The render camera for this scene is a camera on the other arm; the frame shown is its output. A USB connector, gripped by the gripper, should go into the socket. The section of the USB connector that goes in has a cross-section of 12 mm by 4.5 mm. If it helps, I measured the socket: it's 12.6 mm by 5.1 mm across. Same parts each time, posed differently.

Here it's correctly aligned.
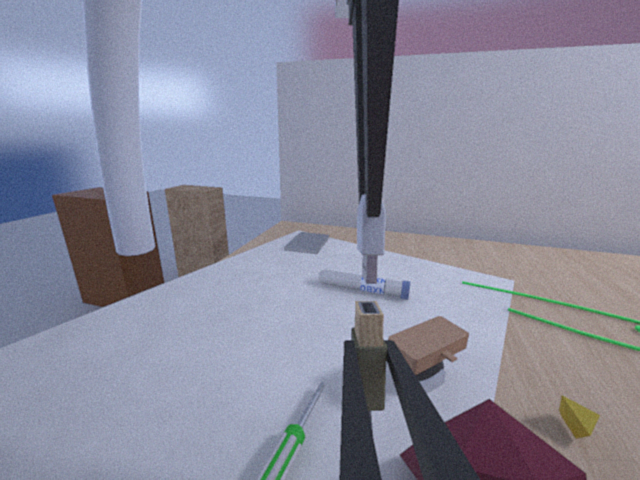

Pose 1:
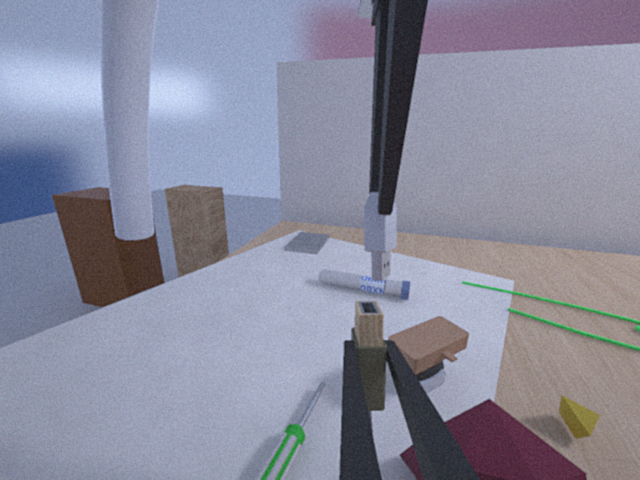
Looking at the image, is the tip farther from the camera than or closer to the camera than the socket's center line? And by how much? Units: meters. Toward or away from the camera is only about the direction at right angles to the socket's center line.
Farther, 0.0019 m

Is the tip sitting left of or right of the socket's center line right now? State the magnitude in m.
Right, 0.0050 m

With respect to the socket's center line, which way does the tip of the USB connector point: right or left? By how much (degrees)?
Right, 2°

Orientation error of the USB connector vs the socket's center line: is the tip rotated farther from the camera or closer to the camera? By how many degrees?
Closer, 1°

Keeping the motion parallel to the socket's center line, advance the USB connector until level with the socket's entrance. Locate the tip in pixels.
(380, 306)
